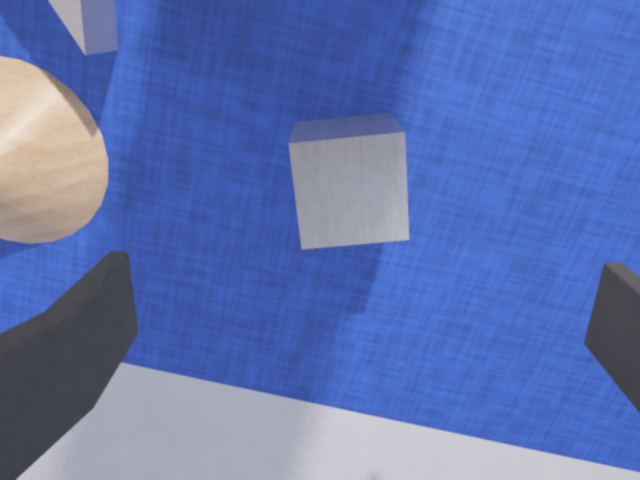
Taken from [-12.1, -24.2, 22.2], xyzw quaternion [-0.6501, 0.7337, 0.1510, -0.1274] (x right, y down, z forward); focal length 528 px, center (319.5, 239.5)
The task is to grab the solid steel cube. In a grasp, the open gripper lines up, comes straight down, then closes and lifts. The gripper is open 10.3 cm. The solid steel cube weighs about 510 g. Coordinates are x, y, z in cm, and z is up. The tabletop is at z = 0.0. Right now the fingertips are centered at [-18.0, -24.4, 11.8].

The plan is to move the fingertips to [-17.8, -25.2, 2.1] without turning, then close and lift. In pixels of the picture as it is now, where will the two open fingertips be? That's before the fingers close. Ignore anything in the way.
[236, 168] and [500, 174]

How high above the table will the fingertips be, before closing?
2.1 cm

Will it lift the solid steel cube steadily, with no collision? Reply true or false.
true

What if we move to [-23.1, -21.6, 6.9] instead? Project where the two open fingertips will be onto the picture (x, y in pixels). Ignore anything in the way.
[139, 364] and [434, 370]
